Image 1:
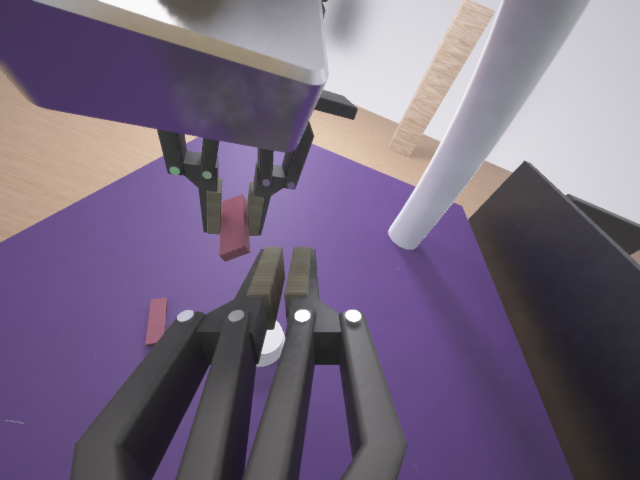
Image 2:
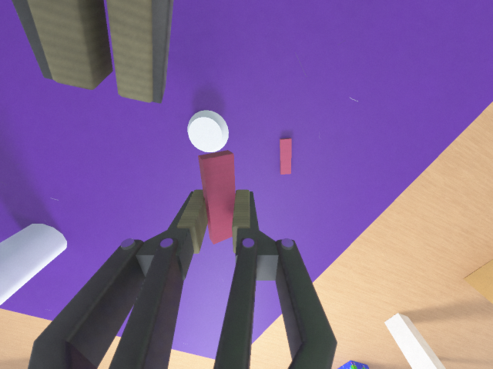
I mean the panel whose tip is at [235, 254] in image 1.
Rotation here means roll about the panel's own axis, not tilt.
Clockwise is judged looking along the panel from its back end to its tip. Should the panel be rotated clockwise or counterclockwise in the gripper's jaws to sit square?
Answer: Counterclockwise
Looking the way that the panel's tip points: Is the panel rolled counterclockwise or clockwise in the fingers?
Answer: Clockwise
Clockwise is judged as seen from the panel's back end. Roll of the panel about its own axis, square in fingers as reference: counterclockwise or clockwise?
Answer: Clockwise
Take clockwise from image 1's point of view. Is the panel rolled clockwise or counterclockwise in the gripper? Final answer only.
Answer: Counterclockwise
